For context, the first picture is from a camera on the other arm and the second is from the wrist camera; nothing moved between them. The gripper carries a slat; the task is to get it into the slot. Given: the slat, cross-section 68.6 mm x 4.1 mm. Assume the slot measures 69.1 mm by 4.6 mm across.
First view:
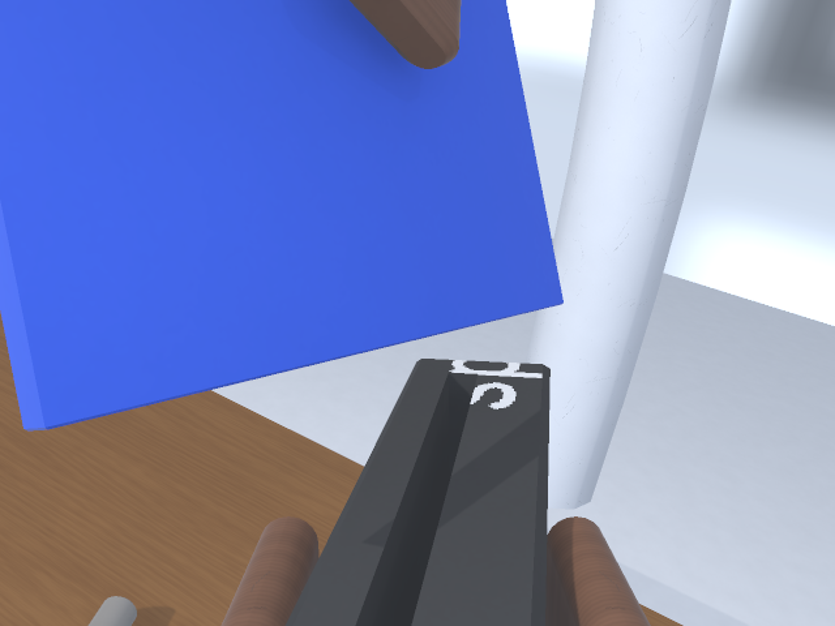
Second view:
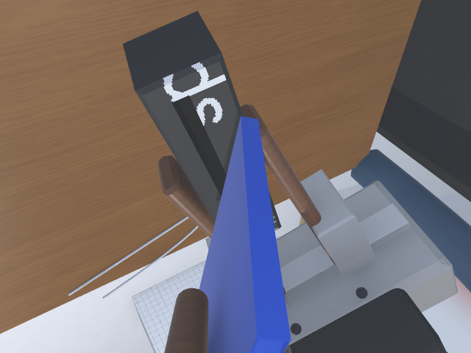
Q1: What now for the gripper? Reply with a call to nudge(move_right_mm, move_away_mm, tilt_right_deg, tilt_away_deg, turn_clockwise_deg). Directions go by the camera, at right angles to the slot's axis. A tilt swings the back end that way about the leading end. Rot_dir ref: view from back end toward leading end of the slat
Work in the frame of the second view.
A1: nudge(4.5, 1.9, 14, 15, -29)
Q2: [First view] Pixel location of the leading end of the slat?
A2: (383, 346)
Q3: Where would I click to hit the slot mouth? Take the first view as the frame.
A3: (423, 498)
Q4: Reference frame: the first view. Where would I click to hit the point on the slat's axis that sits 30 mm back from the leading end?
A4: (329, 65)
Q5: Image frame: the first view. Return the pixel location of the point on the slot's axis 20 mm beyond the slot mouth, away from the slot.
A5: (419, 324)
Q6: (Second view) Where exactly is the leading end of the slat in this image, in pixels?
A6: (221, 225)
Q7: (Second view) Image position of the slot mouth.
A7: (221, 181)
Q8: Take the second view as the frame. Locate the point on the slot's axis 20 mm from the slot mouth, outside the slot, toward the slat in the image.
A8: (241, 232)
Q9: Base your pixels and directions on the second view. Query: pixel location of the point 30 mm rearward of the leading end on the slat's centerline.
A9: (221, 321)
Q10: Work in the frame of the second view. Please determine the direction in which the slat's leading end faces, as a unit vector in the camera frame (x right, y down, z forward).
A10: [-0.02, -0.59, 0.80]
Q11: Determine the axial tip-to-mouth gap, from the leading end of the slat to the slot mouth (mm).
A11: 17 mm
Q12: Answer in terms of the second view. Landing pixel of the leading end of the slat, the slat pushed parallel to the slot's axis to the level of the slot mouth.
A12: (206, 182)
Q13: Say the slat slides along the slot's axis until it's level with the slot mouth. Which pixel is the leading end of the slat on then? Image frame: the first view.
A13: (389, 484)
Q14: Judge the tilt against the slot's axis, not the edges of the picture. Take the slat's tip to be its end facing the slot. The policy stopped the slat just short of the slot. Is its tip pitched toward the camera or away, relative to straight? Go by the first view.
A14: Its tip is pitched toward the camera.
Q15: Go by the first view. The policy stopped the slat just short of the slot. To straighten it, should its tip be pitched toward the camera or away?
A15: Its tip should be pitched away from the camera.
